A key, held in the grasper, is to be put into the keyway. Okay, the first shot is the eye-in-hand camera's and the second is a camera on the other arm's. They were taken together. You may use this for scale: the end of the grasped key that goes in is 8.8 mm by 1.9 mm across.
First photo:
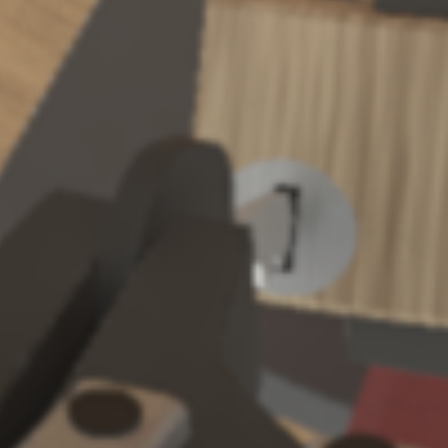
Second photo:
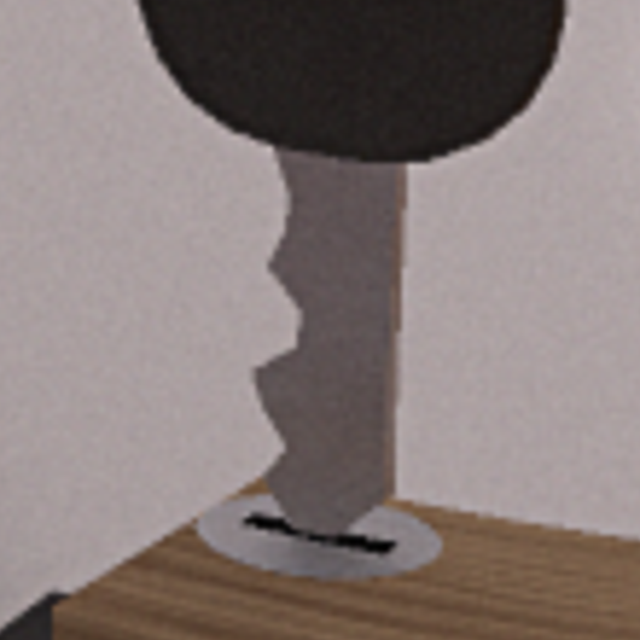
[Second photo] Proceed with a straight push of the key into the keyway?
Yes. It's lined up and straight, so slide it straight in.
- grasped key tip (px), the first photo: (282, 228)
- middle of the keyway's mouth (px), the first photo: (283, 228)
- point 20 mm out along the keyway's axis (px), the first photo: (228, 261)
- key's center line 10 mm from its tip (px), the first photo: (256, 244)
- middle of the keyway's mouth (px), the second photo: (318, 535)
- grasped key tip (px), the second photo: (319, 529)
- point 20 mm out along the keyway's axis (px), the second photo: (329, 223)
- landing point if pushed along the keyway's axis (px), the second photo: (318, 535)
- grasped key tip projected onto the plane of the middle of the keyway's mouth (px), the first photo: (283, 228)
